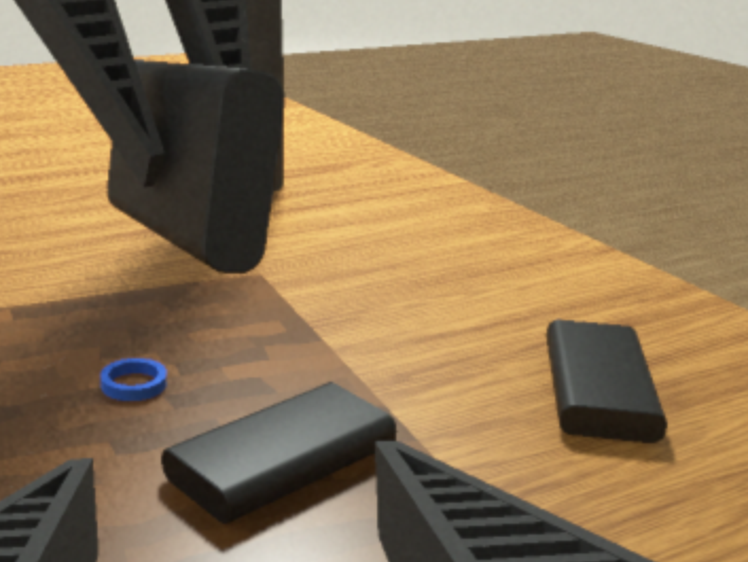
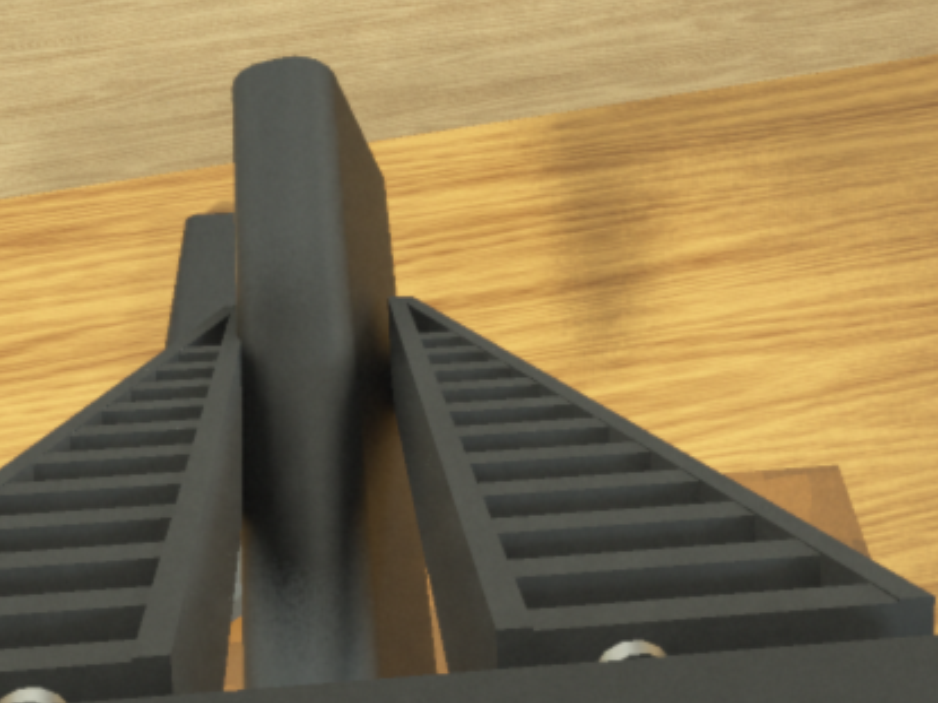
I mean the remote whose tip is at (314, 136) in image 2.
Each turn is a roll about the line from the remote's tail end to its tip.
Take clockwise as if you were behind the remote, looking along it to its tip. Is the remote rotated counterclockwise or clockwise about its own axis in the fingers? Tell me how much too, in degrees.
Counterclockwise, 15°
